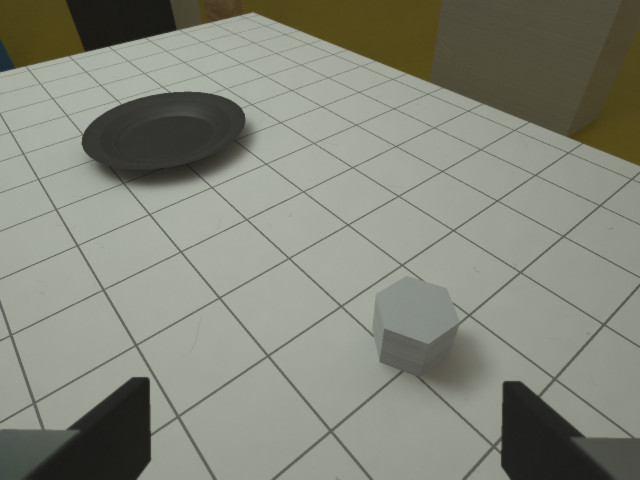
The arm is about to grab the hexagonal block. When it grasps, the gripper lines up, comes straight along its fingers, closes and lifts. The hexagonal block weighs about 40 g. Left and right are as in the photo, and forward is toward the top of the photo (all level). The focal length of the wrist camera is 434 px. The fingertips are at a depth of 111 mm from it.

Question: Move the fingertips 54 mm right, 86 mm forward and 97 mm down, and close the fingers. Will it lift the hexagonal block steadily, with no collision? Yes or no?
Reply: Yes

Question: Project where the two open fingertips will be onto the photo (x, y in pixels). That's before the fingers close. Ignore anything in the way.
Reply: (342, 345) and (505, 346)

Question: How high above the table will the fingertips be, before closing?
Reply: 11 mm
